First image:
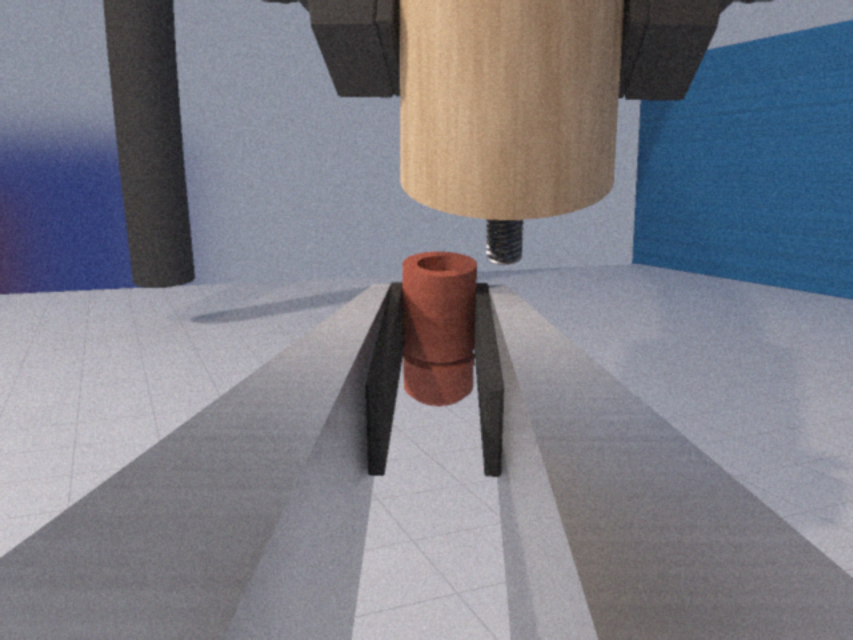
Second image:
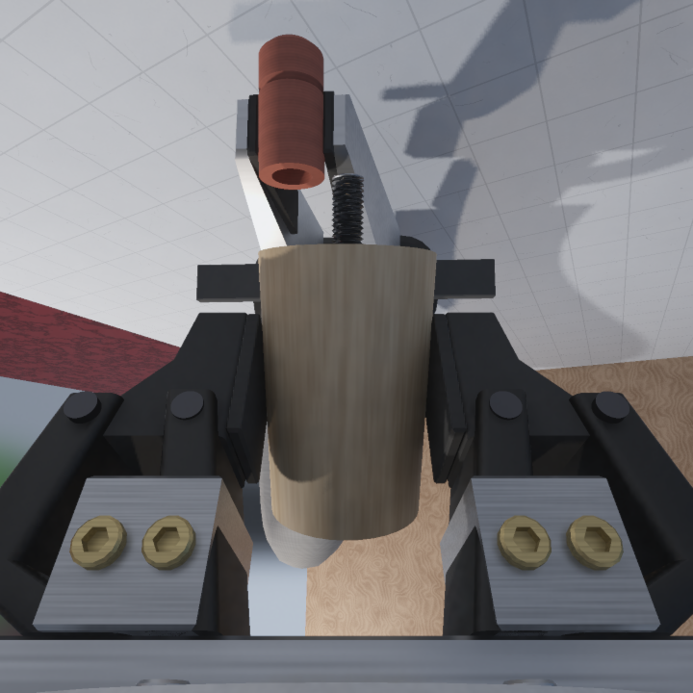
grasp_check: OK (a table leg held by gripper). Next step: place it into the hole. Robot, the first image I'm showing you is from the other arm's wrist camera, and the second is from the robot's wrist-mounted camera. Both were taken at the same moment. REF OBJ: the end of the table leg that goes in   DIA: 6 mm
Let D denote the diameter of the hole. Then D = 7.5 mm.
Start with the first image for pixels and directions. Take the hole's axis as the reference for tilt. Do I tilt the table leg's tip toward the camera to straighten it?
Yes.

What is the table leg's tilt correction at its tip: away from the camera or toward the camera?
The tip needs 7.9° toward the camera.

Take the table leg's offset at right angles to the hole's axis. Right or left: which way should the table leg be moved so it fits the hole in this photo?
left

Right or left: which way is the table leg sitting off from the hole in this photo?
right

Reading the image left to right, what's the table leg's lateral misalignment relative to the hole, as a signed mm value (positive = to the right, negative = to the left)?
+10 mm

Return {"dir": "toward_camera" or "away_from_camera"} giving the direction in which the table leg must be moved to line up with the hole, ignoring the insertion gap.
{"dir": "toward_camera"}

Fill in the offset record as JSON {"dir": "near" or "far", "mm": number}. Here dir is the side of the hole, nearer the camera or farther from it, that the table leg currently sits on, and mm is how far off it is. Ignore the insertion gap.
{"dir": "far", "mm": 1}
